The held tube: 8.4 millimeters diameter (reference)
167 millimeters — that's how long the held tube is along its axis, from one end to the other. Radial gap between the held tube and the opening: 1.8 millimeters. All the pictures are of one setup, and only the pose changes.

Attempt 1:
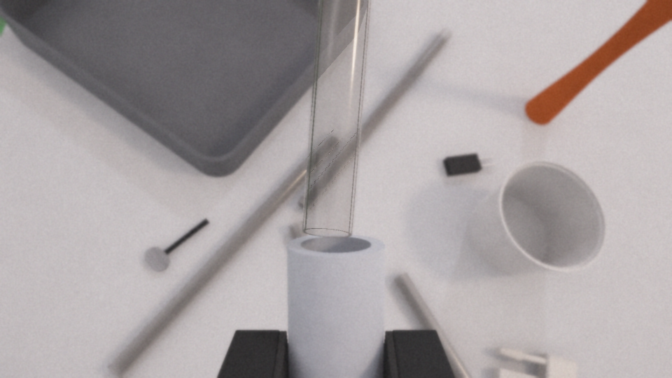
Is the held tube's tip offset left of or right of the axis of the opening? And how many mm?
Left, 1.5 mm
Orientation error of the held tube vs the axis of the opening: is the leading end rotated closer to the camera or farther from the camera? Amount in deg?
Closer, 2°
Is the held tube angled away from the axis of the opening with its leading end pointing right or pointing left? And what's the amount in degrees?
Left, 5°
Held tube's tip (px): (326, 232)
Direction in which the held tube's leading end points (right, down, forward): [-0.08, 0.99, 0.06]

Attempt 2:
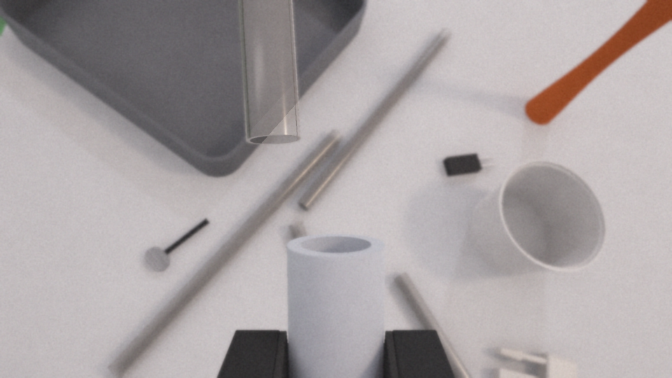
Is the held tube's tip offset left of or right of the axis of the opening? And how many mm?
Left, 9.9 mm
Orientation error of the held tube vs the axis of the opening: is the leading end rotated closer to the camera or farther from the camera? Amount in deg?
Closer, 9°
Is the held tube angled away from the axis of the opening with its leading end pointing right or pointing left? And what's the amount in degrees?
Right, 3°
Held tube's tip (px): (273, 139)
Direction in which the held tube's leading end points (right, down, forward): [0.07, 1.00, -0.05]

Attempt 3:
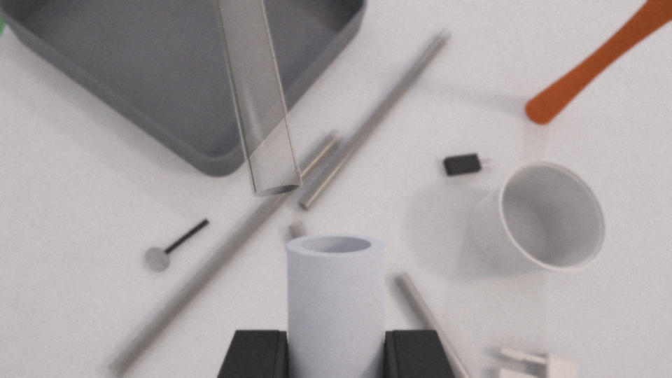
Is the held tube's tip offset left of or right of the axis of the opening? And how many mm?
Left, 9.6 mm
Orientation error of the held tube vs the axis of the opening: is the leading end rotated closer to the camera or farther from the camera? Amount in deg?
Closer, 16°
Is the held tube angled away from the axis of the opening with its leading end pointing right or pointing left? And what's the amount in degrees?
Right, 12°
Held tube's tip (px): (277, 190)
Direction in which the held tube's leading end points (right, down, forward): [0.22, 0.96, -0.15]
